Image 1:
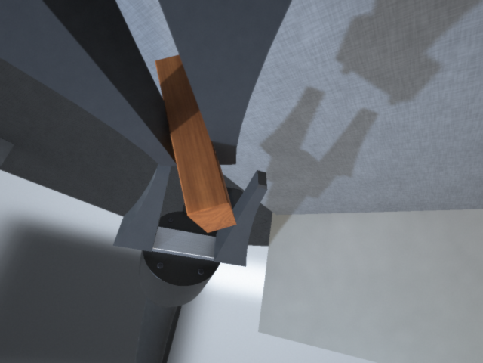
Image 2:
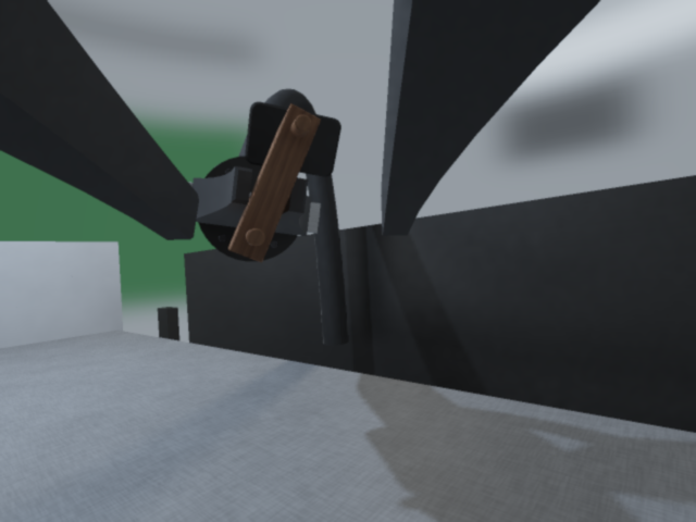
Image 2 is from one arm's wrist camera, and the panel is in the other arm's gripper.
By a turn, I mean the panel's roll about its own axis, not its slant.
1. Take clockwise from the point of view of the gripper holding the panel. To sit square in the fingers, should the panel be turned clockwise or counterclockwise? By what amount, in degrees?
Clockwise, 15.5°

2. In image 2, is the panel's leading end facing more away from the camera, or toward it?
Toward

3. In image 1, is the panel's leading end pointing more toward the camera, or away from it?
Away

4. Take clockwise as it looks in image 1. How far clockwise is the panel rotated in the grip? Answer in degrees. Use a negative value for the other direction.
-15.5

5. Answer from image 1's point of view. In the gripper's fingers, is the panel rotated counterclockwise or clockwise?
Counterclockwise

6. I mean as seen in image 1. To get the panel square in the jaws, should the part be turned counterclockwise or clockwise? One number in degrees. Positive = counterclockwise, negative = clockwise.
-15.5
